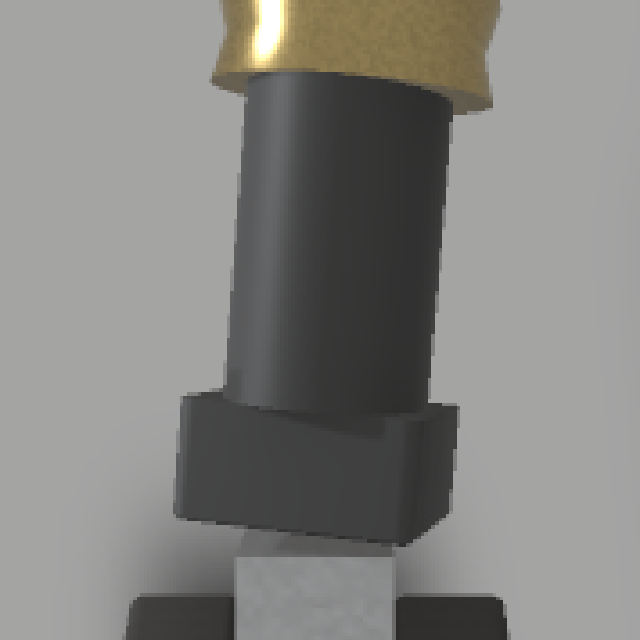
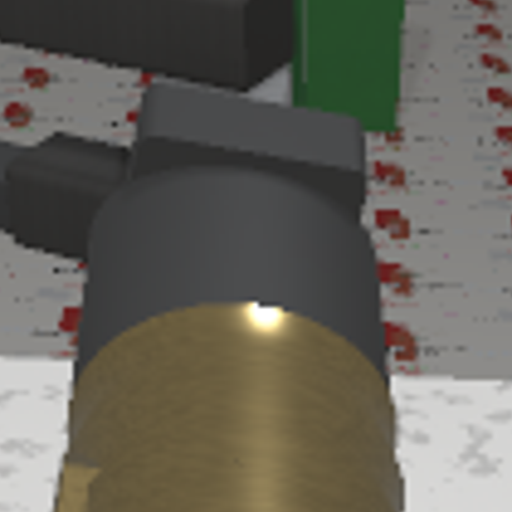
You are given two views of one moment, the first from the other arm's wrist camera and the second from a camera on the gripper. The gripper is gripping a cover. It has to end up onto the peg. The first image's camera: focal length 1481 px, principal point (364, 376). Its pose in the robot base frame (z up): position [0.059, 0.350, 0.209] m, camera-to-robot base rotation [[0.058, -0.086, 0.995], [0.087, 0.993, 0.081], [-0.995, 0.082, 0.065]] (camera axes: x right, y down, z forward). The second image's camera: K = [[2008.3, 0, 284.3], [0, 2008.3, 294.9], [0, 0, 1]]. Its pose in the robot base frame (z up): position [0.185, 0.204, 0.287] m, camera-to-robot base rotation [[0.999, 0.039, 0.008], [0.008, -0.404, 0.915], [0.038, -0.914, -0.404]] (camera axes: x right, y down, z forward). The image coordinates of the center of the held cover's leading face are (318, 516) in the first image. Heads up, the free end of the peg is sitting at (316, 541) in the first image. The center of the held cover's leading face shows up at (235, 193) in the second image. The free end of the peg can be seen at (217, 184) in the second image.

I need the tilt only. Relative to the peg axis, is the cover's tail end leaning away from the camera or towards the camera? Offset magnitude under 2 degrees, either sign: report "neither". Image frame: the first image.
neither

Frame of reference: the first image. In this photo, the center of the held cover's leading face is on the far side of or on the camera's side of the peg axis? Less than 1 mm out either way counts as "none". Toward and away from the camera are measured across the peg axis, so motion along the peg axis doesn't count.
Far side

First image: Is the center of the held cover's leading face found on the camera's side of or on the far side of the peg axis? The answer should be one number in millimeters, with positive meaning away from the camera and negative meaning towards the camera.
1.6

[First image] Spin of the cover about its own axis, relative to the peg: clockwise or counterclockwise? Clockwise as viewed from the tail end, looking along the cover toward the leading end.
Clockwise

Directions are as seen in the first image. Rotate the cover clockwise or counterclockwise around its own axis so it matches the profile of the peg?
Counterclockwise

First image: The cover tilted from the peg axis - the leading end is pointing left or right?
Left

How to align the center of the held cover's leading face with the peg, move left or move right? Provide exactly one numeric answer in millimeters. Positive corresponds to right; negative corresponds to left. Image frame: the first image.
-0.2

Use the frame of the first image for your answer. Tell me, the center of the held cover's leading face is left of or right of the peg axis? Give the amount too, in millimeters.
Right, 0.2 mm
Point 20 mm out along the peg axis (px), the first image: (315, 300)
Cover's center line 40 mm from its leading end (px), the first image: (356, 37)
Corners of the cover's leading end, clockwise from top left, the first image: (166, 518), (242, 489), (452, 514), (410, 548)
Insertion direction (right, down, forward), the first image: [0.00, 1.00, 0.09]
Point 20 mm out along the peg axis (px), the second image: (207, 290)
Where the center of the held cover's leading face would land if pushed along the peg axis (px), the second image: (235, 185)
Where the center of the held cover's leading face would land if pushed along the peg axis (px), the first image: (318, 537)

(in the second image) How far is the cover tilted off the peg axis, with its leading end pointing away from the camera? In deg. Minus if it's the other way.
-4

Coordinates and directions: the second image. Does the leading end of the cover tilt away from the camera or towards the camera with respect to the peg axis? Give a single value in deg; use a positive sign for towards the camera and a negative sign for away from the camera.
4
